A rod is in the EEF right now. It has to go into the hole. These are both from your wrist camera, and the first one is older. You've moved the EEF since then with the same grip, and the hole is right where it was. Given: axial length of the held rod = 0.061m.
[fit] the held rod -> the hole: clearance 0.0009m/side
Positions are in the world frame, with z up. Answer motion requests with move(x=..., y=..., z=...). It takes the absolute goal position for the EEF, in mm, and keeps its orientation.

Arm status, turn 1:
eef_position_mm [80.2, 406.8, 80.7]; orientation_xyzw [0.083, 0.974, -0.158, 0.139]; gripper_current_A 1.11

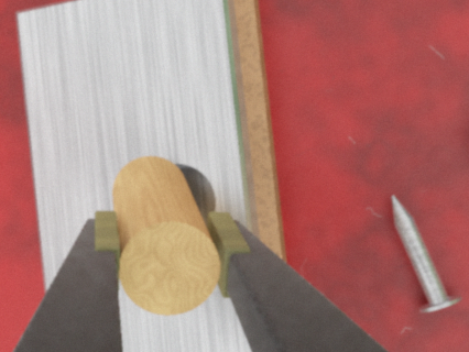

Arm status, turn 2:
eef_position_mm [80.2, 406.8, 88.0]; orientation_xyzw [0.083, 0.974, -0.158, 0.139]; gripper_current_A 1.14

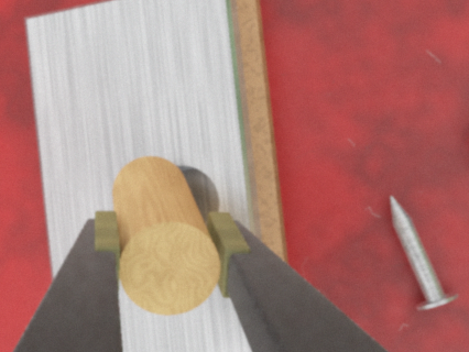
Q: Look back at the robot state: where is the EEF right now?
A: [80.2, 406.8, 88.0]
